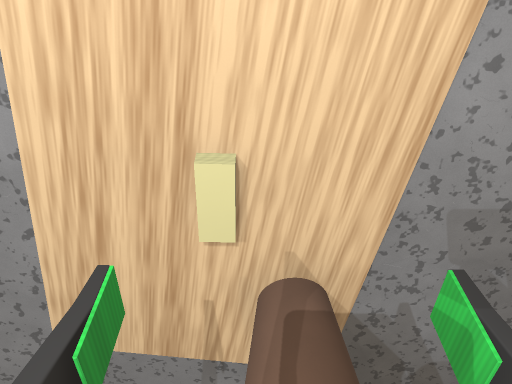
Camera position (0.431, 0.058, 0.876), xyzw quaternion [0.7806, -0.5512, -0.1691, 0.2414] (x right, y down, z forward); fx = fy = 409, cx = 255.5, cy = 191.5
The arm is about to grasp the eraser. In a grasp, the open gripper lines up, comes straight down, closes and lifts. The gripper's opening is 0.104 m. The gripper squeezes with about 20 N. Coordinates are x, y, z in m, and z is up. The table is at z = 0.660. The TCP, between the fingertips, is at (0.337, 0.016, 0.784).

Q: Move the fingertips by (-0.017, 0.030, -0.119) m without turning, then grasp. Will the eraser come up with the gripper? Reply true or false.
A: false

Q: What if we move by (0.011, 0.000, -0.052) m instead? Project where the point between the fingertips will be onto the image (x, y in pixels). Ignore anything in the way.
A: (283, 179)
